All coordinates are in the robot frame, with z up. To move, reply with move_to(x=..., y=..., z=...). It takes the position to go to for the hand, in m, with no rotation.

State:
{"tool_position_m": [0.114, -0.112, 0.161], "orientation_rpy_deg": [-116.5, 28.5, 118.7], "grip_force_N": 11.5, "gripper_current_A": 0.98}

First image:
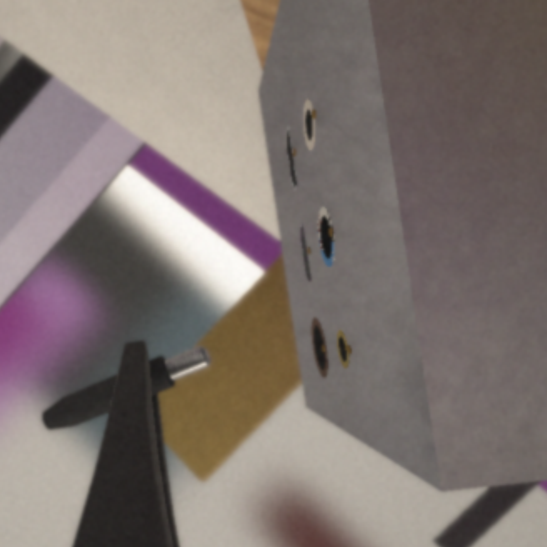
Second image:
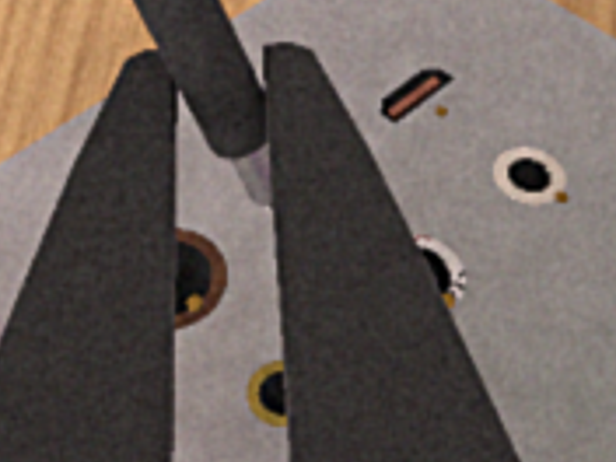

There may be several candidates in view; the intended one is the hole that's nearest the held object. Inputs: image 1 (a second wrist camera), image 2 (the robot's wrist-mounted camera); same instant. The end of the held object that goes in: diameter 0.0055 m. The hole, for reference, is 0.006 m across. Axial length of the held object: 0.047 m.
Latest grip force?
11.5 N
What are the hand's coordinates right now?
[0.114, -0.112, 0.161]
